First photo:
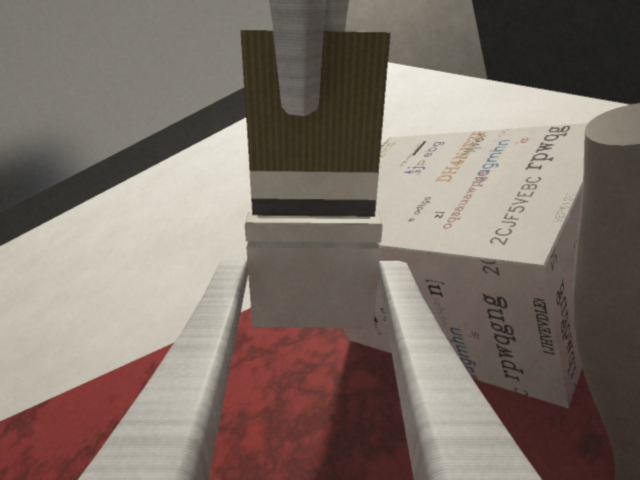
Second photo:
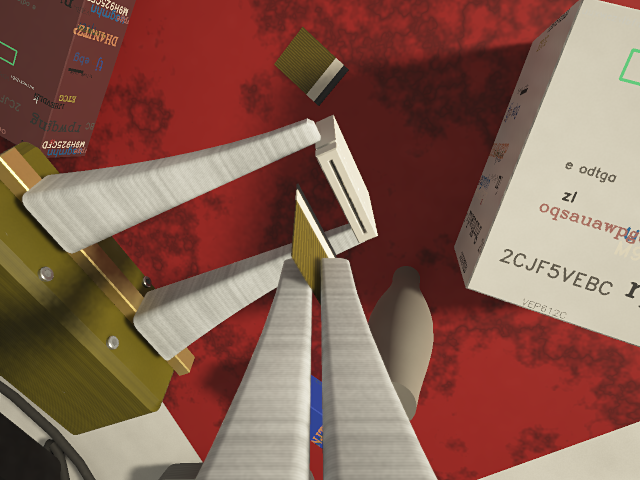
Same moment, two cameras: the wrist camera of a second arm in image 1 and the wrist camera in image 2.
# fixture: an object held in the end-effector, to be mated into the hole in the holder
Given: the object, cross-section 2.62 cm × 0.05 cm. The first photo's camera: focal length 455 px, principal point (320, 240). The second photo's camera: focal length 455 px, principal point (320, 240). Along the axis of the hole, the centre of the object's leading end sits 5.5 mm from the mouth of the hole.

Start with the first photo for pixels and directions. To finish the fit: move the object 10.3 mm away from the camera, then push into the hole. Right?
Yes. It's already straight, so go ahead.

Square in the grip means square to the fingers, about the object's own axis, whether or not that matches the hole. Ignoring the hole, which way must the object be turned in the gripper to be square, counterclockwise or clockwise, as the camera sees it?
It must be turned clockwise in the gripper.

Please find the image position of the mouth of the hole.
(313, 217)

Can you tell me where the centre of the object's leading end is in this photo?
(313, 215)

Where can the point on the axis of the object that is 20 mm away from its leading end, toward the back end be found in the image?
(314, 122)

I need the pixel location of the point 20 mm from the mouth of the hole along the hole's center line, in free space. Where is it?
(314, 135)

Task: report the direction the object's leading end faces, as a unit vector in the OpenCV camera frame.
[-0.02, 0.87, 0.49]

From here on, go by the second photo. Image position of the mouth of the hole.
(348, 198)

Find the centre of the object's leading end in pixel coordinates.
(317, 220)

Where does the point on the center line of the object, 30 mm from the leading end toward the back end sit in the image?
(317, 283)

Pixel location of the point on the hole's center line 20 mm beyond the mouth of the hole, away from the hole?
(352, 233)

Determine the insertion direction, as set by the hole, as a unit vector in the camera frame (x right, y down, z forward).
[-0.01, -0.53, 0.85]

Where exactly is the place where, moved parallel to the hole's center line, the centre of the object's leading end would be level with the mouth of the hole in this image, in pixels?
(317, 211)

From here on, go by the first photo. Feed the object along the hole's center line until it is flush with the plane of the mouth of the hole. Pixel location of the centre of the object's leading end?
(313, 238)
